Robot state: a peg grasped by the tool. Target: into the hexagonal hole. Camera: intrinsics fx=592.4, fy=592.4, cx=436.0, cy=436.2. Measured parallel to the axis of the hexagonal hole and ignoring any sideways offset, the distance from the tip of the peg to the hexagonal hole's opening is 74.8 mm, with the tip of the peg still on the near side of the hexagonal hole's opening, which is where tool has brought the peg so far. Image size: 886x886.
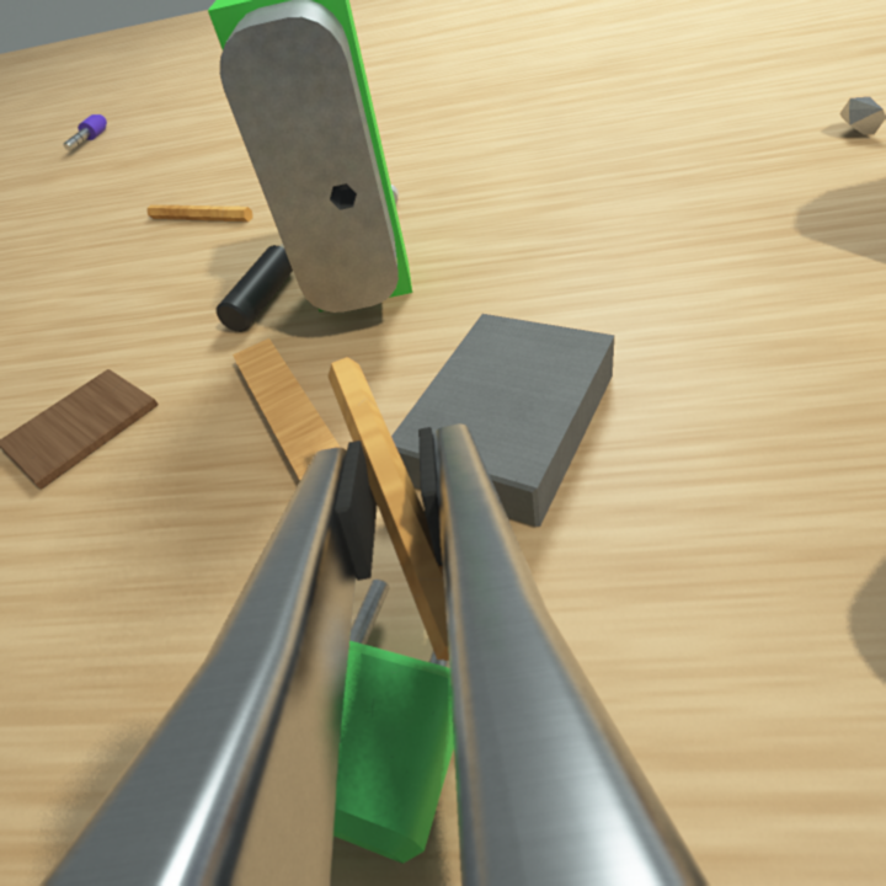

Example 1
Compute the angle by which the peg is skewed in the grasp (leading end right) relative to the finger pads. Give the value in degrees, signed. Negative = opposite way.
-14
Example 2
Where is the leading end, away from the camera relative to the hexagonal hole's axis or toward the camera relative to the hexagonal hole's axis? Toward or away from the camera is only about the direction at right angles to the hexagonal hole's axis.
away
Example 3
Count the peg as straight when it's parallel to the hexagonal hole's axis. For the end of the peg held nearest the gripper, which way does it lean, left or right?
right
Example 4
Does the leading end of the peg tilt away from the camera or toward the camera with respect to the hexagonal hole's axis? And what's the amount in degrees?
toward, 1°
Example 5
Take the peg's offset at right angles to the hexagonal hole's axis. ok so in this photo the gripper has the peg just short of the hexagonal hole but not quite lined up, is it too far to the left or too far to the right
too far to the right
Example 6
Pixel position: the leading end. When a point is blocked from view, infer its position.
(343, 370)
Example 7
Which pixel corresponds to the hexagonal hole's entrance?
(343, 196)
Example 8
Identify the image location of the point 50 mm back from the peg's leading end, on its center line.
(420, 556)
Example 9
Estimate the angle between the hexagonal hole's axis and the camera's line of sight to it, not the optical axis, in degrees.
23°
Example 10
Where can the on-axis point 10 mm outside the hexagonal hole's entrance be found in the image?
(342, 211)
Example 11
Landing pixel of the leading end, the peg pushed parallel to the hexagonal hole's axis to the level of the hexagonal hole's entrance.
(345, 219)
